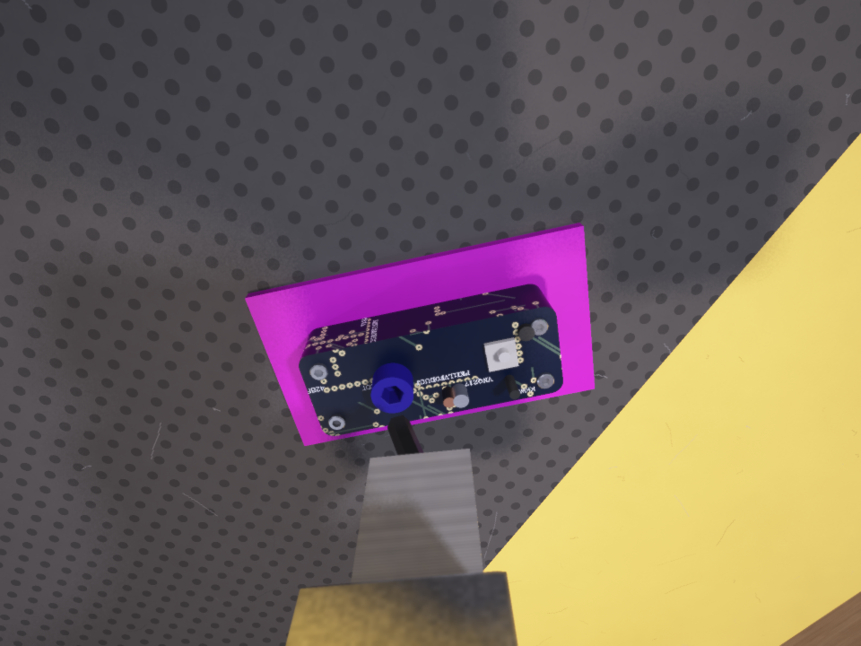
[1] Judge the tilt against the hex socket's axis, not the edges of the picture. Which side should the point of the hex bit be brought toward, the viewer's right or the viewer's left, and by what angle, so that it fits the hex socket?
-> The viewer's right, 15.3°
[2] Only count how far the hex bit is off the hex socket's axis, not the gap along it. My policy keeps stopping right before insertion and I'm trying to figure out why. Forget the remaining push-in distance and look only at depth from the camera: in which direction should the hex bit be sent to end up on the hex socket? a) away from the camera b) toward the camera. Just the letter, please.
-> a
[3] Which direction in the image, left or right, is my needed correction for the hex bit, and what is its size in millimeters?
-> Left, 2 mm
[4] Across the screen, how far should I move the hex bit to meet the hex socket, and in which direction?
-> 2 mm to the left
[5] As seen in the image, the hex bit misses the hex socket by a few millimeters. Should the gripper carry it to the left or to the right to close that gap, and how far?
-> To the left, 2 mm
